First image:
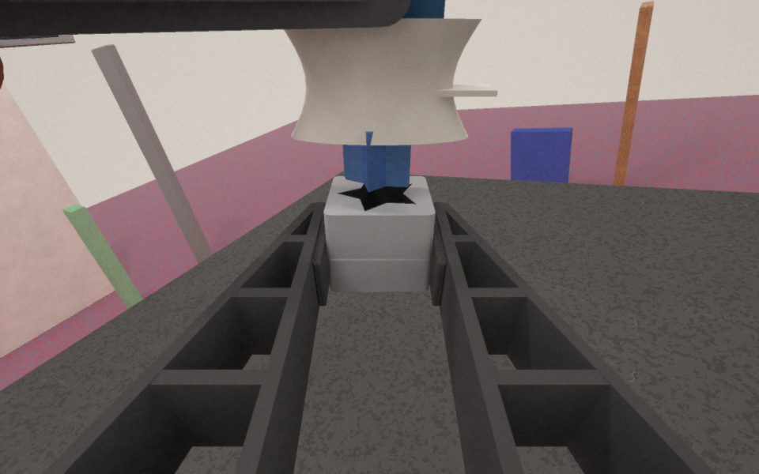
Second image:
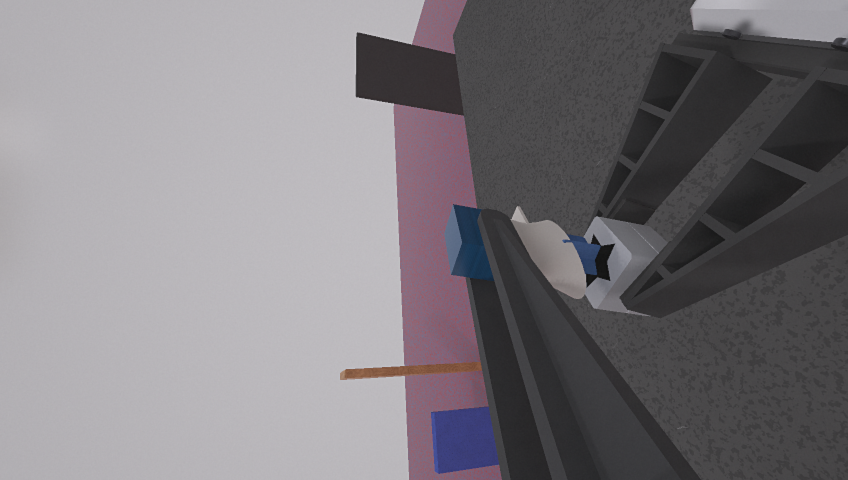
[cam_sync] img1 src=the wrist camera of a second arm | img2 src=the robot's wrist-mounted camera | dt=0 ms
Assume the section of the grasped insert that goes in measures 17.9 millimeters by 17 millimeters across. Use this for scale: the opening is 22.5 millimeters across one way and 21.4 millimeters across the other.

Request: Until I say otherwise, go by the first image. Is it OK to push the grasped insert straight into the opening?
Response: Yes. It's lined up and straight, so push it straight in.
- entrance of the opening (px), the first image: (379, 193)
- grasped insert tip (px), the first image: (379, 179)
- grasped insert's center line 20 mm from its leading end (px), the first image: (379, 101)
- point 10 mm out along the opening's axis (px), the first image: (379, 157)
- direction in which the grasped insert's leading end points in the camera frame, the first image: [0.00, 0.86, 0.50]
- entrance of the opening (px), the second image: (595, 261)
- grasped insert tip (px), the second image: (586, 259)
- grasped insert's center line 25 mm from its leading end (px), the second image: (527, 249)
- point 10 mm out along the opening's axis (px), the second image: (572, 257)
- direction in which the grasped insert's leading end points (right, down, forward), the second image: [0.97, 0.16, 0.16]
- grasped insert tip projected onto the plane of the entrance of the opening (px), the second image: (595, 261)
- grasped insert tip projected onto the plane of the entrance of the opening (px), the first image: (379, 193)
